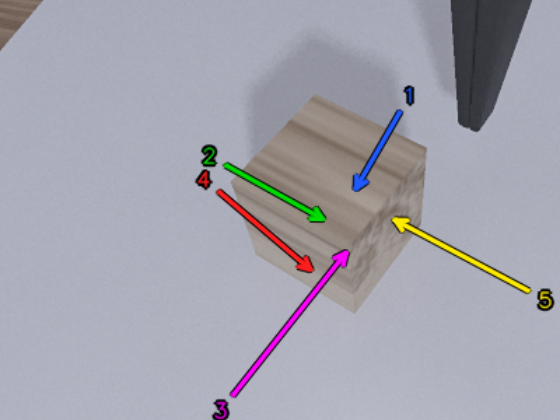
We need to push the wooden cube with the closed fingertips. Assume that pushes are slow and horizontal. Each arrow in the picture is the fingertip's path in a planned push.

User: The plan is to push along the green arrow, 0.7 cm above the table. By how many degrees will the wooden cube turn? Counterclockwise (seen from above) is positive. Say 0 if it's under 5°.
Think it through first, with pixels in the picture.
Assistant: The push goes from (226, 165) to (322, 219).
In the picture, it goes mostly right.
The center of mass is at (335, 205). Projected to the push's height, it's at (337, 227).
The push's line passes through the center of mass.
Pushing right, through the center of mass, slides it with almost no turn.
Answer: 0
